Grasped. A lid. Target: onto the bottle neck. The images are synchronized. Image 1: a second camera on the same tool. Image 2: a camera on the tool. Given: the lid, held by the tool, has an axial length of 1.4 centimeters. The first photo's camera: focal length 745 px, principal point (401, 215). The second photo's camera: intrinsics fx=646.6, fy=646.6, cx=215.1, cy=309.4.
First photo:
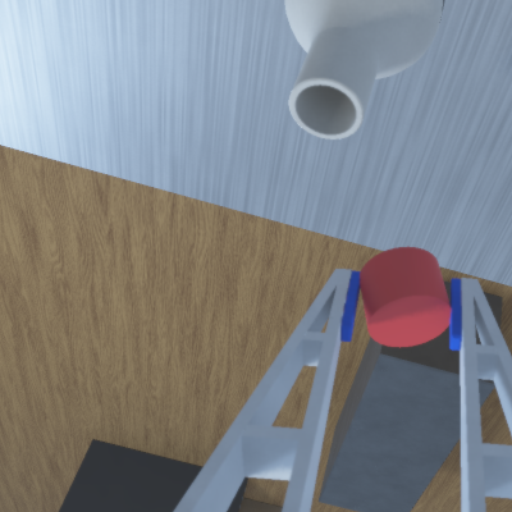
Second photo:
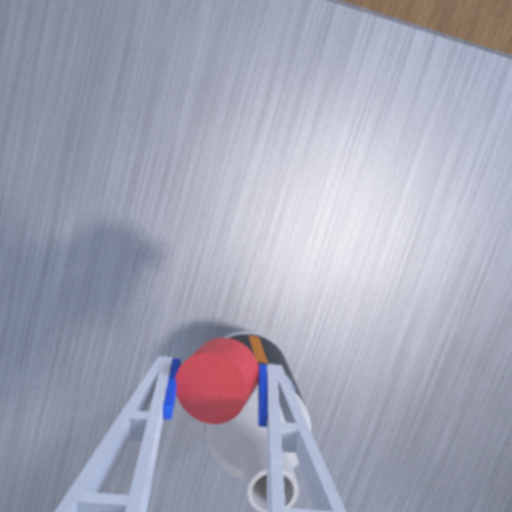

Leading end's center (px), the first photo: (399, 272)
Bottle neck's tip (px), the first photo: (325, 110)
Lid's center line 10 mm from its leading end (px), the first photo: (407, 307)
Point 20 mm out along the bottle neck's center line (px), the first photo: (301, 178)
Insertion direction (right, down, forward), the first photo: [0.15, -0.71, 0.69]
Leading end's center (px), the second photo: (225, 370)
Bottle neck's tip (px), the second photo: (272, 492)
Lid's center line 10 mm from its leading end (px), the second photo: (215, 383)
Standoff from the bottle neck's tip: 6.4 mm
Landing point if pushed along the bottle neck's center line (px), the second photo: (224, 362)
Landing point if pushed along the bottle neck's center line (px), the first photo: (403, 252)
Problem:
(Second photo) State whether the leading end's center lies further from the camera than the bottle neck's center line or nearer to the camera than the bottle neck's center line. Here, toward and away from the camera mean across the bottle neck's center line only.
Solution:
Nearer
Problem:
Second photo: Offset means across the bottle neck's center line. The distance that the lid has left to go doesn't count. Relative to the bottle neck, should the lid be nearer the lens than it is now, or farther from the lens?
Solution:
Farther
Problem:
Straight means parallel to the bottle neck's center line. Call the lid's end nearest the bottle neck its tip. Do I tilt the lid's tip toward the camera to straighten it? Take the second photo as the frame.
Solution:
Yes.
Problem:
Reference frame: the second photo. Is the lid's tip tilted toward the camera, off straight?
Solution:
No.
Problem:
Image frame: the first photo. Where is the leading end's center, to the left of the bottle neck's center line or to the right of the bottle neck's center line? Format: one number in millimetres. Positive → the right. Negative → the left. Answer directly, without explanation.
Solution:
23.9
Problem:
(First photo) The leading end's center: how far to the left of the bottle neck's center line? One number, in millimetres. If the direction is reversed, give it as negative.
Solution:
-23.9
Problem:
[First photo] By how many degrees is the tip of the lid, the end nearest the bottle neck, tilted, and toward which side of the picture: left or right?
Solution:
18° to the left
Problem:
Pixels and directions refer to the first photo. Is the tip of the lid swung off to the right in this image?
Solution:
No.
